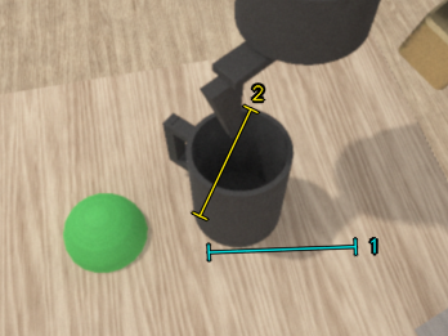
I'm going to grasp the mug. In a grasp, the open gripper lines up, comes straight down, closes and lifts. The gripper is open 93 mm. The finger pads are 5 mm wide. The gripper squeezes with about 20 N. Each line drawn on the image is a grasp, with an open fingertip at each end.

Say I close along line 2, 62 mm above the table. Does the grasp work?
Yes
